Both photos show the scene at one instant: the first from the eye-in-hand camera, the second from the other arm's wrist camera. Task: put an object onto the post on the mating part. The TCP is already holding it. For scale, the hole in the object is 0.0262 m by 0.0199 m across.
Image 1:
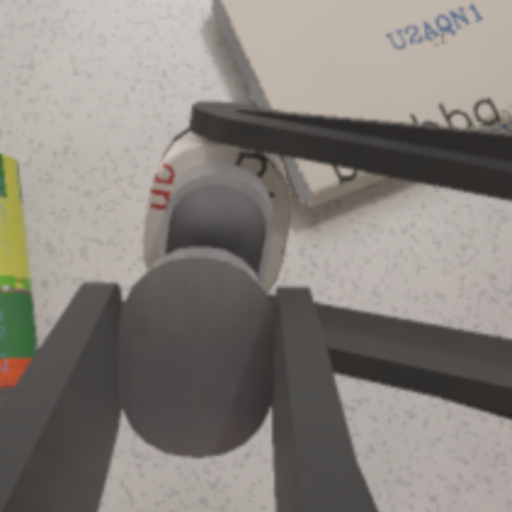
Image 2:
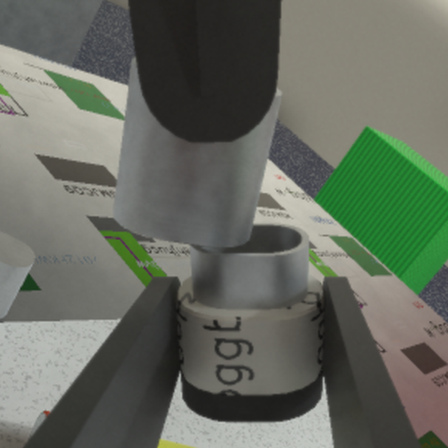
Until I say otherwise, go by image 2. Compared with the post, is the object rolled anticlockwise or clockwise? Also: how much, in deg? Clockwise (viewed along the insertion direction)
8 deg anticlockwise
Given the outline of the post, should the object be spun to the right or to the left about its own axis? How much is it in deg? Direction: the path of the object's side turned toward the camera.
8 deg left
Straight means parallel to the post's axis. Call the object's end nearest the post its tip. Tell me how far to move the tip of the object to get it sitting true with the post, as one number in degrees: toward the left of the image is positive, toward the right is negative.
-13°
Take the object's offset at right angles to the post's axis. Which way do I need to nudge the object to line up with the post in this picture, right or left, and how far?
Right, 14 mm
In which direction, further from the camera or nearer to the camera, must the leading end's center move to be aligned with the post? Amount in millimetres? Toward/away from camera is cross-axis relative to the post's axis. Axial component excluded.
2 mm nearer
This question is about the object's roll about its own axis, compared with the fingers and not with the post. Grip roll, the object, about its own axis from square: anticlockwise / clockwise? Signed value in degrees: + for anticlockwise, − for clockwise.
0
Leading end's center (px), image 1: (200, 330)
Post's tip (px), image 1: (214, 248)
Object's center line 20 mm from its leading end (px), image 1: (198, 347)
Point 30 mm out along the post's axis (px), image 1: (207, 305)
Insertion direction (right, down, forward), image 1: [0.00, -0.31, 0.95]
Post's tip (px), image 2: (249, 238)
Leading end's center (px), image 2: (183, 223)
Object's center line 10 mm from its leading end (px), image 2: (190, 177)
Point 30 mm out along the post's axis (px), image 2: (246, 91)
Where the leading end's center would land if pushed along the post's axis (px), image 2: (184, 237)
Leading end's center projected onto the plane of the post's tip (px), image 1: (201, 323)
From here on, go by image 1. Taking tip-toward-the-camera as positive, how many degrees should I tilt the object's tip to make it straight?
13 degrees
